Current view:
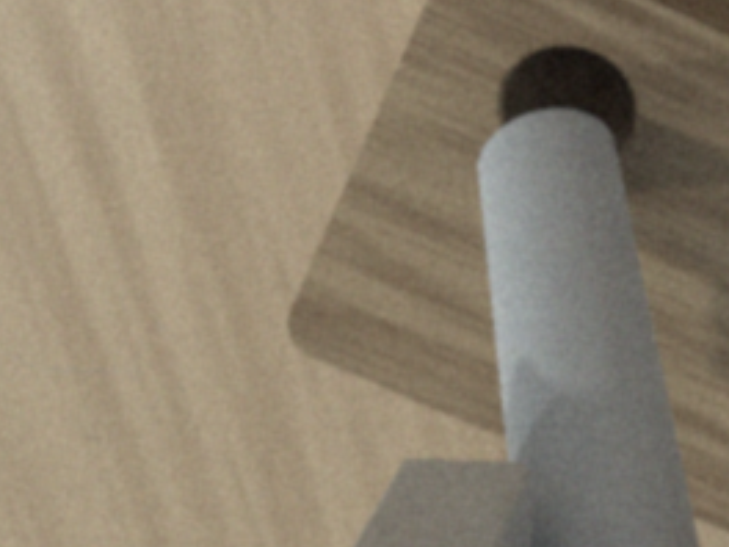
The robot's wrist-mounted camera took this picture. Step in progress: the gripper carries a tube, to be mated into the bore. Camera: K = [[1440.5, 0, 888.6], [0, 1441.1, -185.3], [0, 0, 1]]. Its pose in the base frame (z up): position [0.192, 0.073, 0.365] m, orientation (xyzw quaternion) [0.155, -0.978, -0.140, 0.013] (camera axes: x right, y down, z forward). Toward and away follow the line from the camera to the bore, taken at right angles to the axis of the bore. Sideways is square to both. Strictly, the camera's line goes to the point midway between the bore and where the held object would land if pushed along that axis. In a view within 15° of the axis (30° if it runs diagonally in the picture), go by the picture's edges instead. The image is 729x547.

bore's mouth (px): (568, 109)
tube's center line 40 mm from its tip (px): (608, 542)
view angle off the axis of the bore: 31 degrees
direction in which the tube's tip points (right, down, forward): [-0.30, -0.52, 0.80]
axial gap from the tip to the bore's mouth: 3 mm
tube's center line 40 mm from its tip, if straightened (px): (406, 449)
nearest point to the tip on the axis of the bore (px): (561, 123)
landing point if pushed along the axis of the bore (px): (554, 144)
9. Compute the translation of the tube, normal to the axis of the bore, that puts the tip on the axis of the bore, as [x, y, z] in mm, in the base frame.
[-0.3, -4.2, 0.0]
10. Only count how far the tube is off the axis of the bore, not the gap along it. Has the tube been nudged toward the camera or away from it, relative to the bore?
Away from it
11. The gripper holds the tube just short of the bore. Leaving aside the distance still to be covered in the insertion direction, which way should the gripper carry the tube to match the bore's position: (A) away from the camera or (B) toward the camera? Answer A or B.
B
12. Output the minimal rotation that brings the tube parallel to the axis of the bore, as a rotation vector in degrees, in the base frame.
[10, 23, 0]
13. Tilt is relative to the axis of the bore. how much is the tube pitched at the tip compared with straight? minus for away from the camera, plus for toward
+7°
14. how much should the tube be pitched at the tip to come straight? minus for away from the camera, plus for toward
-7°
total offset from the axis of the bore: 4 mm
